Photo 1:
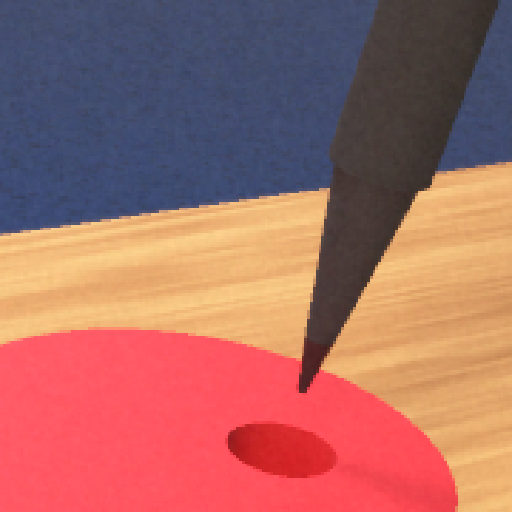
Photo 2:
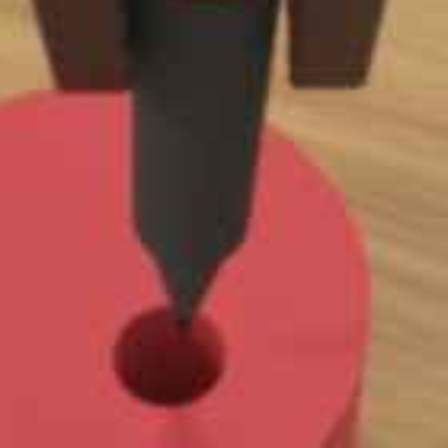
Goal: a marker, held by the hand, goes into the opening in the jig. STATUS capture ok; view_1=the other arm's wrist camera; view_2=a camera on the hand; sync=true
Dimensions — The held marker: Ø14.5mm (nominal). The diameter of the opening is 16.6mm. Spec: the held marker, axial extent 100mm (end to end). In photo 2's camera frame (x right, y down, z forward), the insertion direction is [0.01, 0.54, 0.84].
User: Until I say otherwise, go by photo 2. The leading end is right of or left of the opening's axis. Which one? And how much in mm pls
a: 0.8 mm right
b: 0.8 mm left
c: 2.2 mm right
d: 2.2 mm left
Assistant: c
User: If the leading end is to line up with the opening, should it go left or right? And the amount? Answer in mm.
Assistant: left, 2.2 mm
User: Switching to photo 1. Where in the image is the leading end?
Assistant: [301, 390]
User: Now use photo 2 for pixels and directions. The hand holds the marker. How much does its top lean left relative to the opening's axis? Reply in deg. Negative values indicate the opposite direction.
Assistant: -3
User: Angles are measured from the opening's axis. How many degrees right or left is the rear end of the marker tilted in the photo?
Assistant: 3° right.
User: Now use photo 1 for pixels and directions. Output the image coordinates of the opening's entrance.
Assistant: [281, 449]
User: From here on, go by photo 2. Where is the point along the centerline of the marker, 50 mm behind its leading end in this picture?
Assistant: [195, 152]
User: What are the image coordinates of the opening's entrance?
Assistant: [169, 355]
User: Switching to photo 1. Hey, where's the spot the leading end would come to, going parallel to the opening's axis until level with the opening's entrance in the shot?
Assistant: [289, 444]
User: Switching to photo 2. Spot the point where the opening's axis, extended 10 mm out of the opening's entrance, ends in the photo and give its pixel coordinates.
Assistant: [166, 322]
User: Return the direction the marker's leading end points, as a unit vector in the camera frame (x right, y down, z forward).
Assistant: [-0.05, 0.46, 0.89]
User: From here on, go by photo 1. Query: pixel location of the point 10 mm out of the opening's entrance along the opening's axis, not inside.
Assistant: [295, 388]
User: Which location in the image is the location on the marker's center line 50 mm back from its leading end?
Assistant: [419, 54]
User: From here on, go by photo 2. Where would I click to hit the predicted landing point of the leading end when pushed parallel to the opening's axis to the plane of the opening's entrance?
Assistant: [185, 356]
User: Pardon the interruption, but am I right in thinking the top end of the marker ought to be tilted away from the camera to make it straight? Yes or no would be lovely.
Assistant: Yes
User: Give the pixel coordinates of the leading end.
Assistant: [183, 327]
